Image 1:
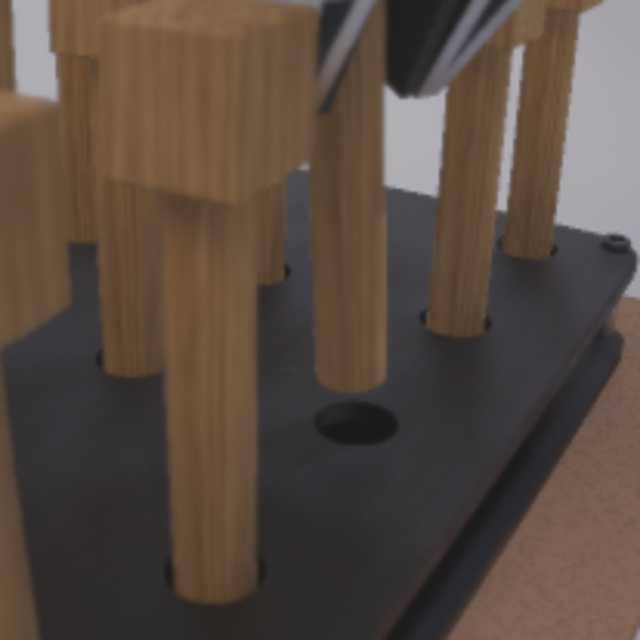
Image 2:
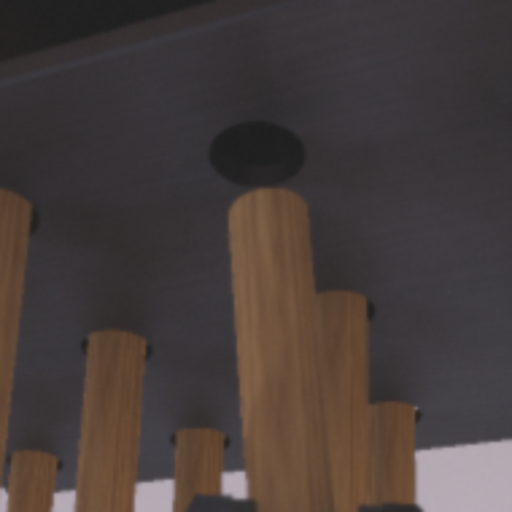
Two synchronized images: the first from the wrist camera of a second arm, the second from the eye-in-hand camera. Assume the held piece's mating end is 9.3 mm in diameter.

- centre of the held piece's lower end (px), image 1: (351, 373)
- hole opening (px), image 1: (356, 422)
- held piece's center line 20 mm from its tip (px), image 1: (348, 236)
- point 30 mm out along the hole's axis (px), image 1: (368, 217)
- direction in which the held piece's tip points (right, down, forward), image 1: [0.01, 0.81, 0.58]
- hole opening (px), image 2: (257, 155)
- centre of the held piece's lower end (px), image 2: (267, 213)
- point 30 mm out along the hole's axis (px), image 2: (250, 377)
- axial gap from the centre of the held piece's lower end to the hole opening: 8.2 mm
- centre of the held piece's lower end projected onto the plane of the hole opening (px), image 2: (269, 156)
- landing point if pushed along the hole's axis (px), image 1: (348, 426)

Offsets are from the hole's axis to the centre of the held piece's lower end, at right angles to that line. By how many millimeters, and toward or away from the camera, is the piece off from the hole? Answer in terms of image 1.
1.0 mm toward the camera.

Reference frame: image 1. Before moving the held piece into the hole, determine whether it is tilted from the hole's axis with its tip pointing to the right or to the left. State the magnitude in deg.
4 degrees right

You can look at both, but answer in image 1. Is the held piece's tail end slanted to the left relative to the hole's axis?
yes

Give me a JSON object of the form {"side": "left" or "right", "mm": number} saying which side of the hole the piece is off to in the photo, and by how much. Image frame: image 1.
{"side": "left", "mm": 1.0}

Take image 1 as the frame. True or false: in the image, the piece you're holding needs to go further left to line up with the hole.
False

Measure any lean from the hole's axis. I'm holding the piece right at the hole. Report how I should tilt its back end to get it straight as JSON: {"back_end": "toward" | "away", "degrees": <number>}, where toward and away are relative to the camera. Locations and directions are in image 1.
{"back_end": "away", "degrees": 4}

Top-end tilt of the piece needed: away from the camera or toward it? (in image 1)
The top end needs tilting 4° away from the camera.

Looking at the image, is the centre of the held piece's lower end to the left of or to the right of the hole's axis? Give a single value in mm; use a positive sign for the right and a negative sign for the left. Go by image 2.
1.5

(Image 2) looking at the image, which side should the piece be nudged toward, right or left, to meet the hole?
left
